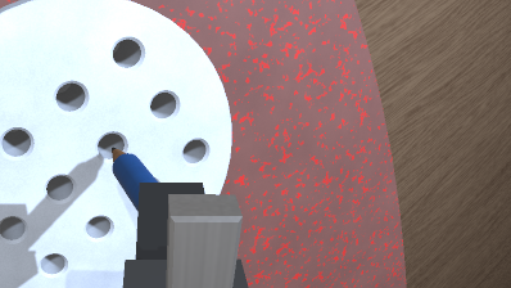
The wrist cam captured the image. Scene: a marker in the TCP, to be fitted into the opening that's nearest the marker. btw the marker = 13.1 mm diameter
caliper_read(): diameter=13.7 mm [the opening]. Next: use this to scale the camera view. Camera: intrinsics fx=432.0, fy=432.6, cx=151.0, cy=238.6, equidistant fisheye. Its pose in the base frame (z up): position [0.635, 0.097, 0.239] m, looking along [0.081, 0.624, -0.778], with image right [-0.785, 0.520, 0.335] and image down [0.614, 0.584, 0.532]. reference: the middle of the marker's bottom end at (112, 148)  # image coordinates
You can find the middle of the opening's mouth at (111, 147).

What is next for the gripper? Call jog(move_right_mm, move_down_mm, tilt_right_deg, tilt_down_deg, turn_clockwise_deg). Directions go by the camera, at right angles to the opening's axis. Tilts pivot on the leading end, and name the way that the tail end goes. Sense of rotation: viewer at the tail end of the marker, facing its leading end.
jog(-0.1, 0.1, 0, 0, 0)

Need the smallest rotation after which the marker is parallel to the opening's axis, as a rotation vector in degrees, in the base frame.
[0, 0, 0]

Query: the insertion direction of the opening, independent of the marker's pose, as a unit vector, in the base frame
[0.00, 0.00, -1.00]

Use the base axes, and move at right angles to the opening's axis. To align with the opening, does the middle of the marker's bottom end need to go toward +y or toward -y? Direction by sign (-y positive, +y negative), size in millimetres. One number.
0
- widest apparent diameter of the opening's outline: 28 px
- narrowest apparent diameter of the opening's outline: 25 px
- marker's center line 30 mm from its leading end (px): (131, 173)
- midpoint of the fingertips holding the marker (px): (169, 234)
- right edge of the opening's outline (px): (125, 145)
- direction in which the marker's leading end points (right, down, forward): [-0.34, -0.53, 0.78]
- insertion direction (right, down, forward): [-0.34, -0.53, 0.78]
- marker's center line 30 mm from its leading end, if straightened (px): (131, 173)
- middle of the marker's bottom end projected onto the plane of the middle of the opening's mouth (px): (112, 147)
